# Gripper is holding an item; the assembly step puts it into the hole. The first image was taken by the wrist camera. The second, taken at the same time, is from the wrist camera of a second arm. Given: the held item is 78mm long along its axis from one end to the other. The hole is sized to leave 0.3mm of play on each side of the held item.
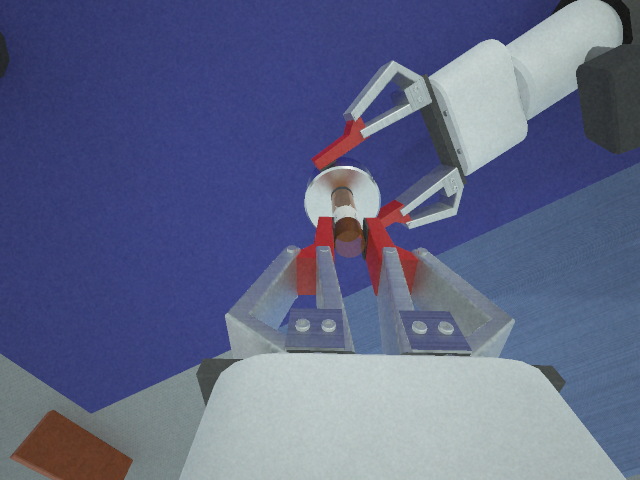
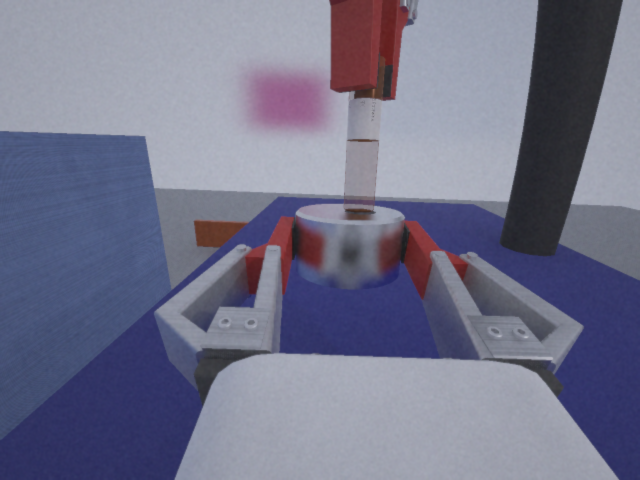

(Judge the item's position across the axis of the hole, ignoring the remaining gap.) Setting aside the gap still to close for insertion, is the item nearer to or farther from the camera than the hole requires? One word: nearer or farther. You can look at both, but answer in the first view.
farther

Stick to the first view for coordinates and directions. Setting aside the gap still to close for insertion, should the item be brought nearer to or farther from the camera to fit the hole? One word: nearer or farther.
nearer
